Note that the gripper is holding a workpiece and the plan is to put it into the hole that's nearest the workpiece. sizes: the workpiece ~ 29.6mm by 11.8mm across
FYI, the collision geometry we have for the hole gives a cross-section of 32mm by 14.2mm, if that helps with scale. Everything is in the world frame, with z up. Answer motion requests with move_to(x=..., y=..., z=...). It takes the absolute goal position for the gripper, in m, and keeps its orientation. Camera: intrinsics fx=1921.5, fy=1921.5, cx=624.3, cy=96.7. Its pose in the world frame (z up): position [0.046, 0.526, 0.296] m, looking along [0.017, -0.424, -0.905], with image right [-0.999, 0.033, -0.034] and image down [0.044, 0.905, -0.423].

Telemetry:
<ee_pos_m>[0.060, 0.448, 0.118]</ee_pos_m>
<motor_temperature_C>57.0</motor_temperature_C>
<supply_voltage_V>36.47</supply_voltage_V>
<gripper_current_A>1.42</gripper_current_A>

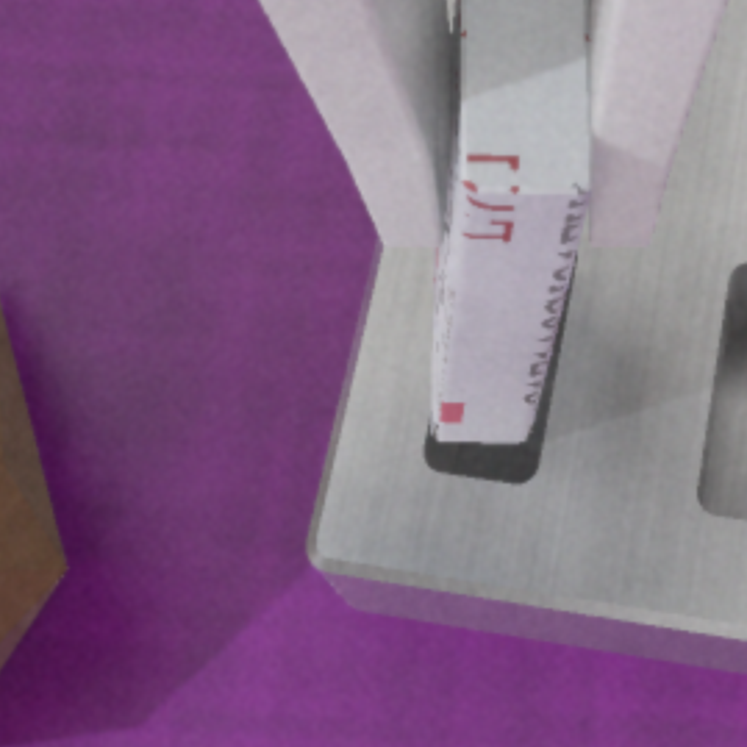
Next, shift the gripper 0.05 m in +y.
move_to(x=0.060, y=0.498, z=0.118)
